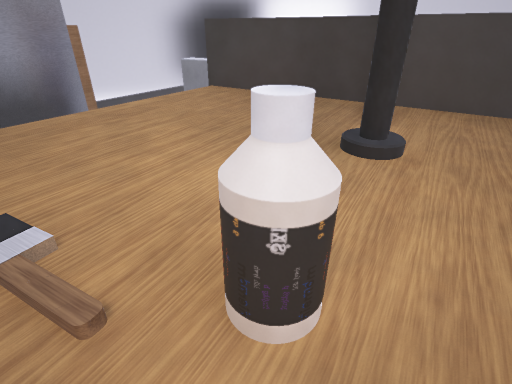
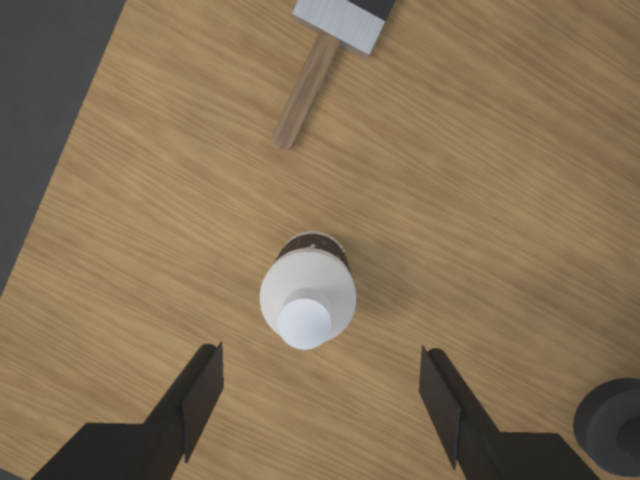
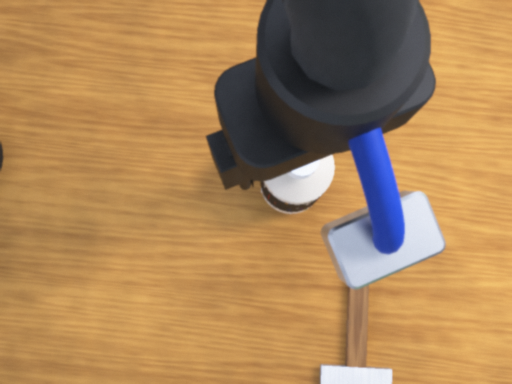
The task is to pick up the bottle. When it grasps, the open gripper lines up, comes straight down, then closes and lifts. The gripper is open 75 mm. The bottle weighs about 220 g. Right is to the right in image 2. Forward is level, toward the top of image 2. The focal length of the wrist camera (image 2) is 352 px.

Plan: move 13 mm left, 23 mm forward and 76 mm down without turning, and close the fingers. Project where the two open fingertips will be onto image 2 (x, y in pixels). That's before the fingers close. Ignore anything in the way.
[236, 260] and [365, 262]

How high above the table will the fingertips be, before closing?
104 mm

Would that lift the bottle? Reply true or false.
false
